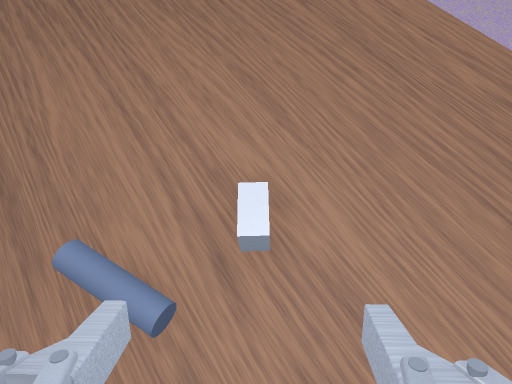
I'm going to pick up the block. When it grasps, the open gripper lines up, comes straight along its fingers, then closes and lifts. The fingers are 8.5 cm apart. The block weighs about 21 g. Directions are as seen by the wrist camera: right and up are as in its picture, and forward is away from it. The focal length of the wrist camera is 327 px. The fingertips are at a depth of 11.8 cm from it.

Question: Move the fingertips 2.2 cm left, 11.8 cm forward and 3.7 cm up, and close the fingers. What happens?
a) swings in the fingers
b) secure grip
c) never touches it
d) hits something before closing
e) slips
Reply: b
